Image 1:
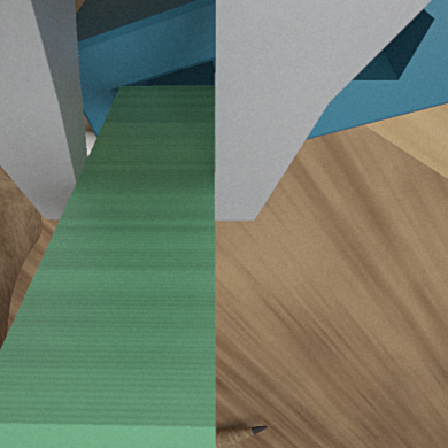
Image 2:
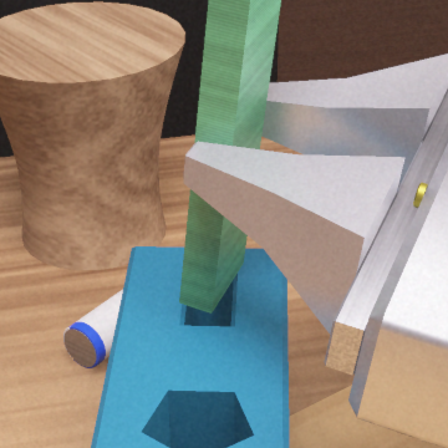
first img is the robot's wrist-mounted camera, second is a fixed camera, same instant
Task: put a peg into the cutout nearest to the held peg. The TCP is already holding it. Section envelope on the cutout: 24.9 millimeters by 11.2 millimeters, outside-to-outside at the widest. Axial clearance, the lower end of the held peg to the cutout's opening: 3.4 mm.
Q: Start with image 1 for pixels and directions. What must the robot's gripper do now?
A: Tilt the peg's back end 8 degrees further from the camera, pivoting on its tip. Roll it 18 degrees anticlockwise, as seen from its back end. Then guide it straight in.
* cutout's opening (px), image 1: (170, 98)
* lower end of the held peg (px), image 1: (168, 103)
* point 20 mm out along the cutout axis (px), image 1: (160, 142)
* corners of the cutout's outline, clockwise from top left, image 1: (114, 92), (211, 62), (226, 104), (133, 130)
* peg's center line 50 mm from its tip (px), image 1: (144, 218)
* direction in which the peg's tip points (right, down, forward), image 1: [0.03, -0.55, 0.84]
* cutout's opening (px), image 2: (209, 294)
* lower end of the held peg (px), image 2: (212, 282)
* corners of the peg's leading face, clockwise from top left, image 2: (212, 253), (243, 263), (211, 313), (179, 302)
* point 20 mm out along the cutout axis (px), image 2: (209, 224)
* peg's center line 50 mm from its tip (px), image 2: (234, 101)
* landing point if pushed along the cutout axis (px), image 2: (212, 294)
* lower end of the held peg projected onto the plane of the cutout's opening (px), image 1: (169, 96)
